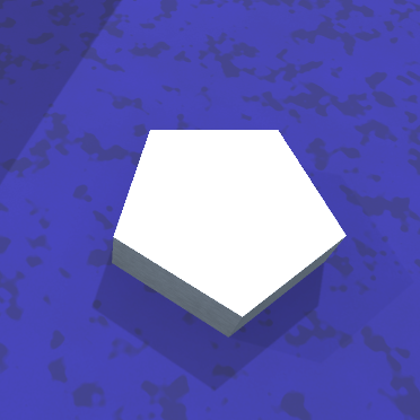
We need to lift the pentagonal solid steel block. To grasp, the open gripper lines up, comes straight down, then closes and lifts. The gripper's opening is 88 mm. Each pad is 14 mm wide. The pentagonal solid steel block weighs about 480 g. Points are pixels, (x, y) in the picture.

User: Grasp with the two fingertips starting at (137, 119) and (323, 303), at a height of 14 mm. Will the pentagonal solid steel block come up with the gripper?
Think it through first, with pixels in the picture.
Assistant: Way in: clear.
The fingers overlap it by 4 mm from their tips.
Width at the pads: 68 mm
Once gripped, the pads press on it head-on.
Weight: about 480 g
Center of mass: (219, 218), 4 mm horizontally from the middle of where it's gripped
The pads can hold that.
Answer: Yes.
